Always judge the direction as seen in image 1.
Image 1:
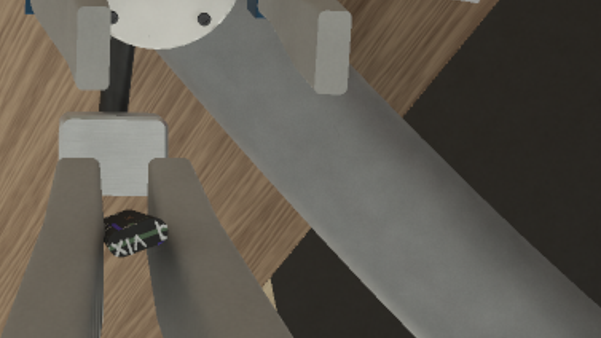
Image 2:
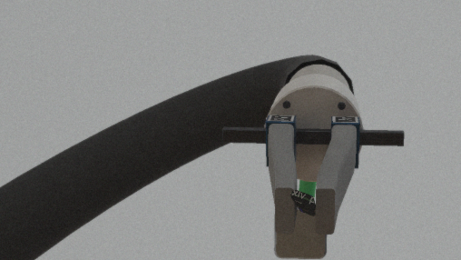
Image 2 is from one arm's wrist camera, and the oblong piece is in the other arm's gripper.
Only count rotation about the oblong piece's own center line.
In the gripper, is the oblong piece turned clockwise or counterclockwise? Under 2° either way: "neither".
Counterclockwise

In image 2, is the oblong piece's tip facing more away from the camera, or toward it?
Toward

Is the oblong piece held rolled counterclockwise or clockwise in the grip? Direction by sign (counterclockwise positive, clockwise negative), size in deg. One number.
20
